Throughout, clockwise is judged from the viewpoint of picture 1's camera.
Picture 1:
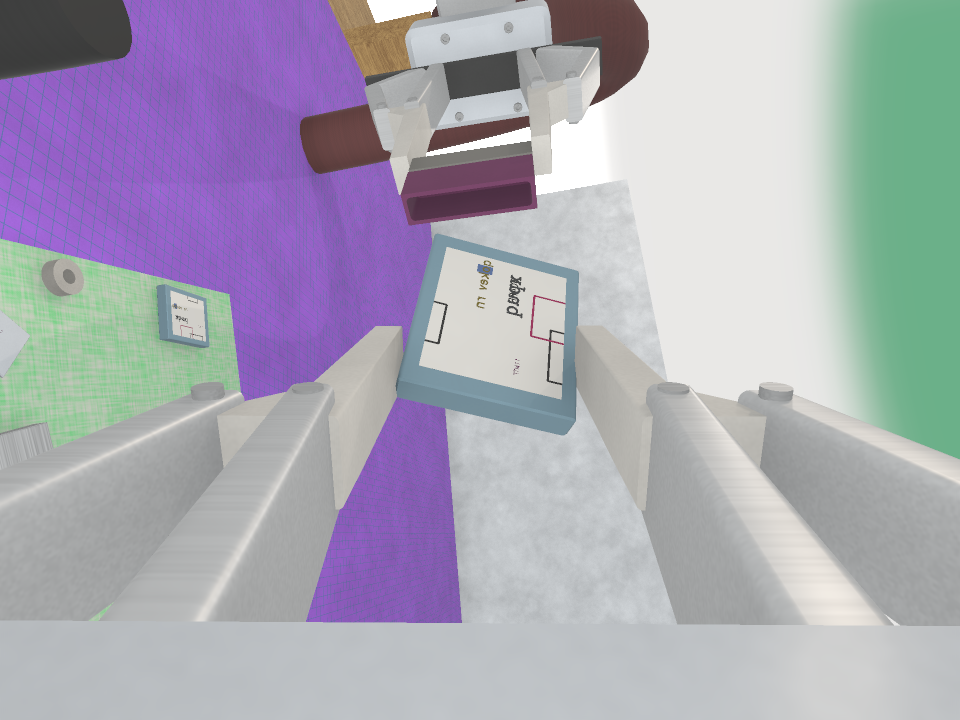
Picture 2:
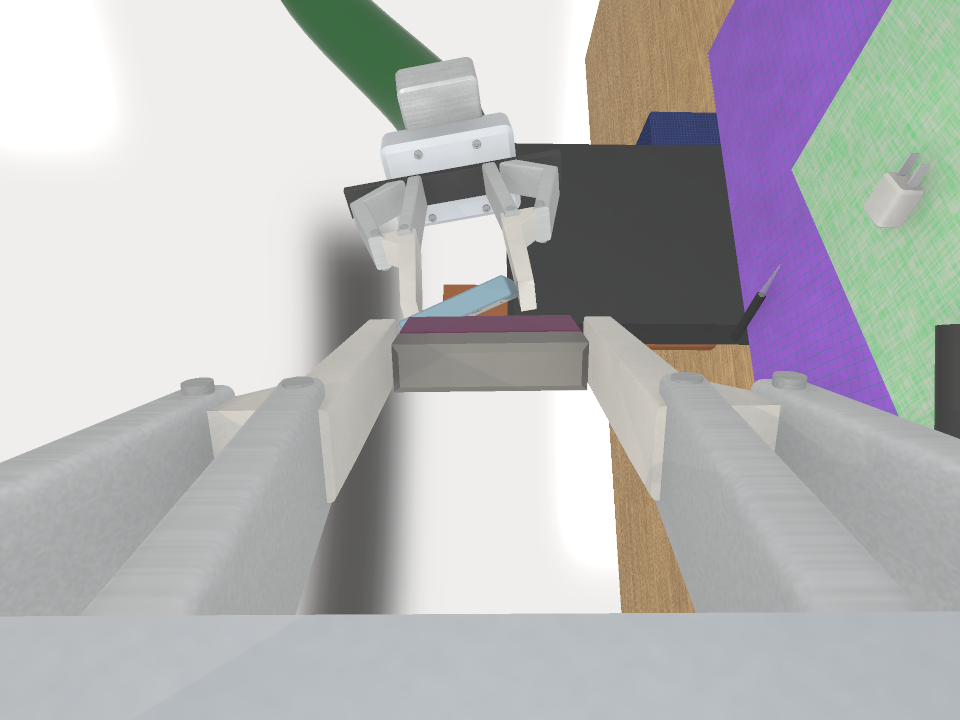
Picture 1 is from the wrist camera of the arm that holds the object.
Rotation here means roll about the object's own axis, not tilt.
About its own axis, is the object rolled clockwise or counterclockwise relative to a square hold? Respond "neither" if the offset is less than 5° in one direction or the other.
Clockwise

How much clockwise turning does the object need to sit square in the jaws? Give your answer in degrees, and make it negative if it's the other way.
-14
